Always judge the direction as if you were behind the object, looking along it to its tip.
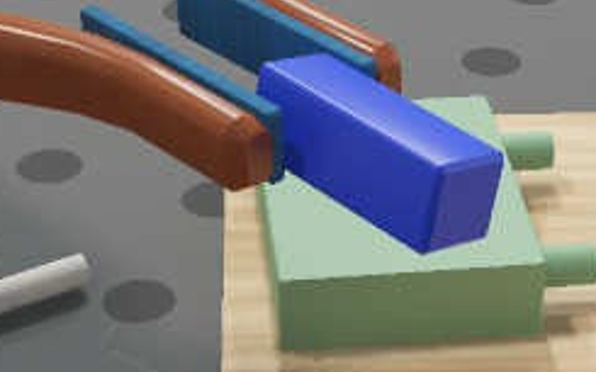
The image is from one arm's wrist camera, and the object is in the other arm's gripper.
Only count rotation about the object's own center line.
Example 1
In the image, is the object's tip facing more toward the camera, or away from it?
toward
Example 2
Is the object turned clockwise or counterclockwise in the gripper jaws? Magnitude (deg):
counterclockwise, 15 degrees
